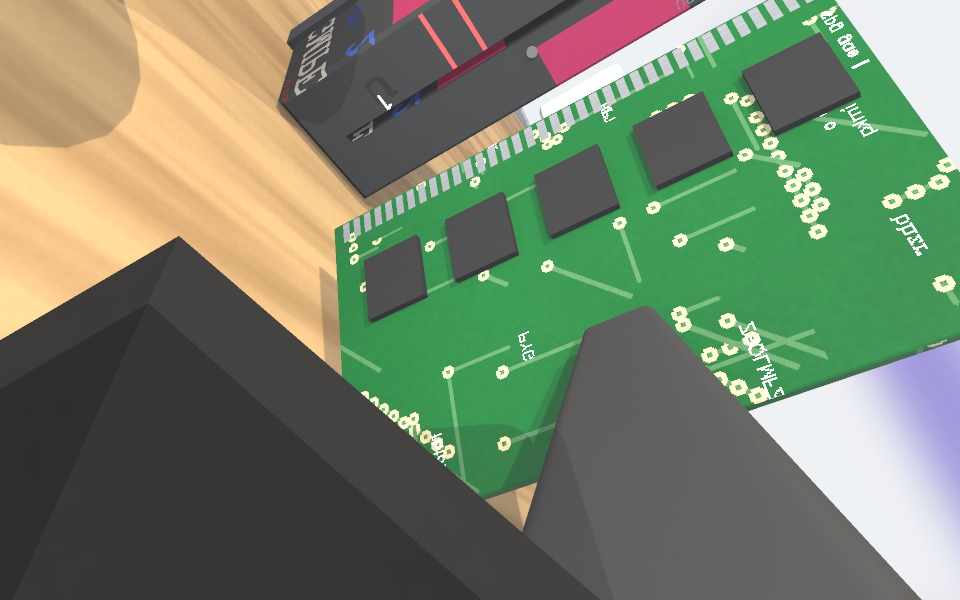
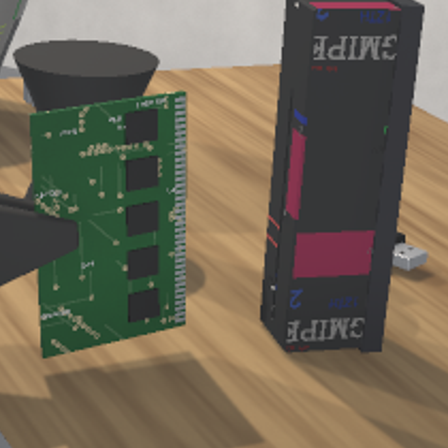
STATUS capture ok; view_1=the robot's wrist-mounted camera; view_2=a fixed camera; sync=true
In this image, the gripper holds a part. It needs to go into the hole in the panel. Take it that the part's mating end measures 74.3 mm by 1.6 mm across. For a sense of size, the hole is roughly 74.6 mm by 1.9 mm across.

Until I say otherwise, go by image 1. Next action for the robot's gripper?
Swing the part's rear end 14.7 degrees towards the camera, pivoting on its leading end. Then slide it straight in.
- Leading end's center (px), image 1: (547, 120)
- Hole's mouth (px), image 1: (521, 33)
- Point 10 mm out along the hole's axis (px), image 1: (528, 57)
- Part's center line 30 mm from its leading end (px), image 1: (599, 294)
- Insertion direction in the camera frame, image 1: [-0.07, -0.67, 0.74]
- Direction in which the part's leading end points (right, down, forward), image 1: [-0.15, -0.82, 0.55]
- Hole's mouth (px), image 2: (282, 208)
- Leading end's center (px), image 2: (185, 212)
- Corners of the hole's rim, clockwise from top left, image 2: (291, 91), (293, 93), (273, 317), (271, 315)
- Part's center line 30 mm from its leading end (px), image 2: (95, 229)
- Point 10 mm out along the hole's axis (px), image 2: (251, 209)
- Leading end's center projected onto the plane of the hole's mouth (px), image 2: (282, 208)
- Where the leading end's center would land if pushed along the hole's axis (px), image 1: (521, 33)
